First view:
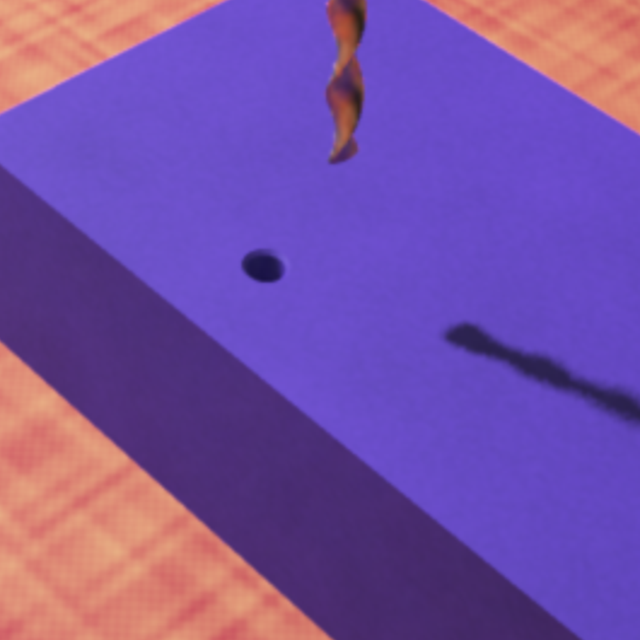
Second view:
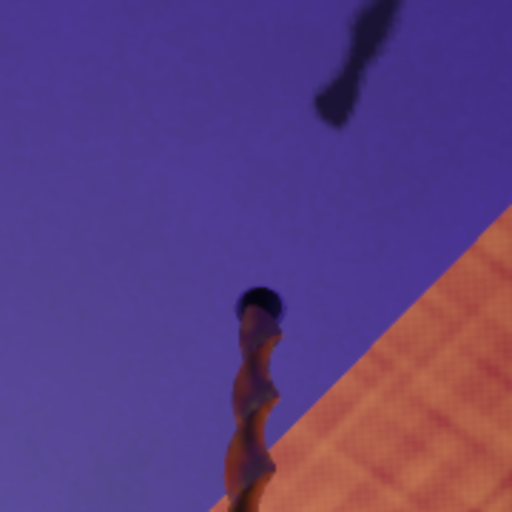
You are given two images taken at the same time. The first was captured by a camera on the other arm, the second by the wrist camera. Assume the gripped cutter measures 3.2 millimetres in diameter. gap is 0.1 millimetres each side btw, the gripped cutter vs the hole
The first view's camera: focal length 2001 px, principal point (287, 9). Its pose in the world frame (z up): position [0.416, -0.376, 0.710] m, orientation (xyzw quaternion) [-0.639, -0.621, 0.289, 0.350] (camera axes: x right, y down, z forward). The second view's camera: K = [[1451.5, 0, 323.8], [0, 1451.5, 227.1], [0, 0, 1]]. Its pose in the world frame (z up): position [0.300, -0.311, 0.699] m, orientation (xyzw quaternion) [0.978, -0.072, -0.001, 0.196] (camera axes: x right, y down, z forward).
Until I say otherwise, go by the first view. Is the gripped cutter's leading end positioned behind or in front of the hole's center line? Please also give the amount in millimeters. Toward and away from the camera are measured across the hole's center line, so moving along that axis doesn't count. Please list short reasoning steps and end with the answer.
The first view: leading end at (343, 155), hole at (265, 265)
The second view: leading end at (262, 320), hole at (260, 308)
Let g be the gap along the axis, d the offset away from the first view's camera, and s the offset to the right in the first view
s ≈ 5.6 mm
In the first view it looks 9.4 mm out along the axis: 0.73 g + 0.69 d - 0.02 s = 9.4
In the second view it looks 0.2 mm across the axis (right is positive): -1.0 d - 0.05 s = 0.2
Solving: g = 13.5 mm, d = -0.5 mm
Final answer: In front, 0.5 mm
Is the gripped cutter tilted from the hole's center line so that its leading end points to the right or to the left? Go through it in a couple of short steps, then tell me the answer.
Leading end at (343, 155)
10 mm back along its center line: (345, 55)
If it were straight, that would be at (353, 58)
The difference has a component of 8.2 px to the left
At about 12.66 px/mm, that's 8.2 / 12.66 = 0.6 mm
Its rear end leans asin(0.6 / 10) = 3° that way, so its leading end points to the right
Final answer: Right
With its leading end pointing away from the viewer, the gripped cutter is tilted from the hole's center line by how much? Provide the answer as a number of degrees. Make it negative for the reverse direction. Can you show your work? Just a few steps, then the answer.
Leading end at (343, 155)
10 mm back along its center line: (345, 55)
If it were straight, that would be at (353, 58)
The difference has a component of 2.4 px away from the viewer
At about 7.66 px/mm, that's 2.4 / 7.66 = 0.3 mm
Its rear end leans asin(0.3 / 10) = 2° that way, so its leading end points toward the viewer
Final answer: -2
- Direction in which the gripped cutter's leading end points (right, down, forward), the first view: [0.00, 0.83, 0.56]
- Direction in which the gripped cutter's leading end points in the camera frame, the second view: [0.00, -0.44, 0.90]
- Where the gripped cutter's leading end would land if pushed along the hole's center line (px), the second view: (264, 246)
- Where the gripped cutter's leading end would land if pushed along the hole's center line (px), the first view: (330, 275)
